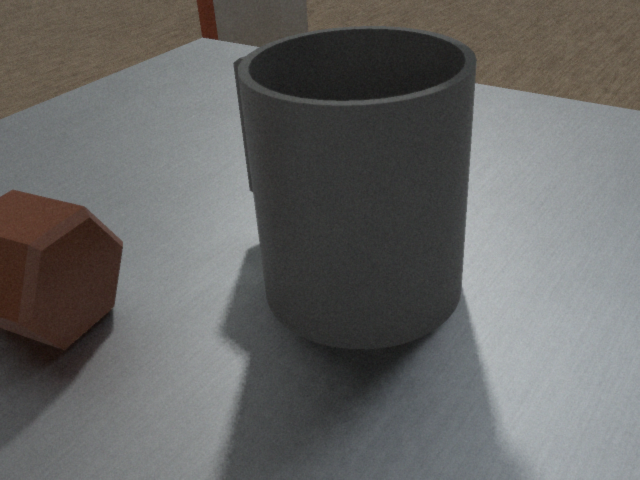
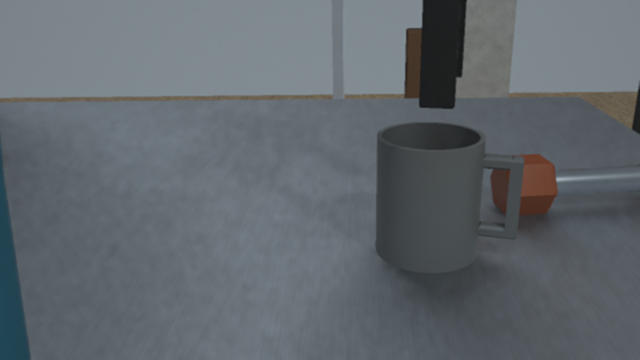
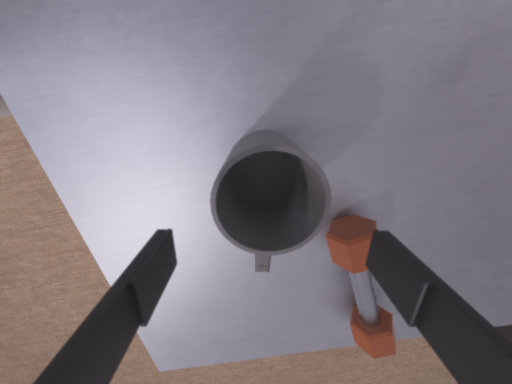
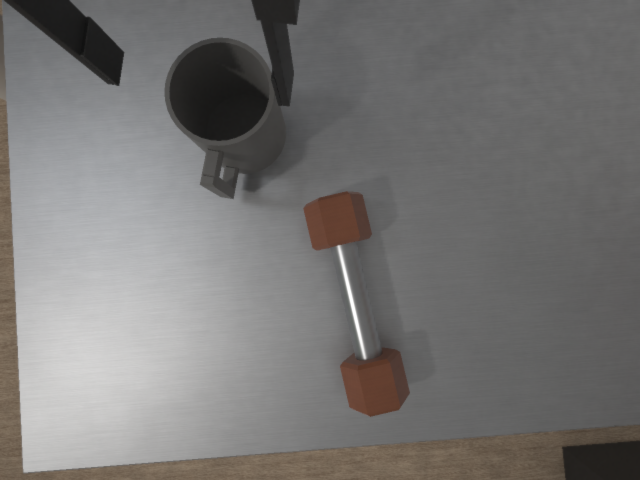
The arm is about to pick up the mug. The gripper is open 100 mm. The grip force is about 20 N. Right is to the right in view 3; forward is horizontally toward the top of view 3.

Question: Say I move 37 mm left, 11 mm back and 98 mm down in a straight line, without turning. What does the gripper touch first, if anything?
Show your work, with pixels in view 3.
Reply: Path of the gripper's tip: [272, 246] to [225, 195]
Height above the table: 127 mm to 29 mm
After 37 mm, a finger hits the mug at [324, 217].
Answer: The mug
